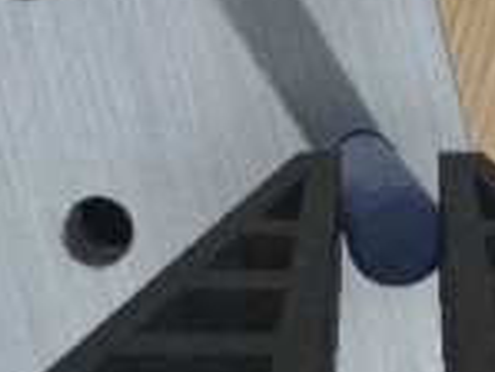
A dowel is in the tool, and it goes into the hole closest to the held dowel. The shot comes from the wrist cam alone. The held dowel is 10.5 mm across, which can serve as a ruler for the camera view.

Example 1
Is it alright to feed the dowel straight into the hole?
Yes. It's lined up and straight, so guide it straight in.
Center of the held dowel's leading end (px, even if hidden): (364, 169)
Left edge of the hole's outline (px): (328, 166)
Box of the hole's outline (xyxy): [328, 130, 399, 201]
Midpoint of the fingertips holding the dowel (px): (390, 208)
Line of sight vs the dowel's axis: 6°
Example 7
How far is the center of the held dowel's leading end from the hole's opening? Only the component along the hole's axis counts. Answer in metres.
Hard to tell when looking along the axis: roughly 0.0000 to 0.0170 m. A side view would settle it.
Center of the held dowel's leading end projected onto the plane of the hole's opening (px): (363, 166)
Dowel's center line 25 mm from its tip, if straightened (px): (372, 191)
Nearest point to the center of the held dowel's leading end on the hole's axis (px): (365, 168)
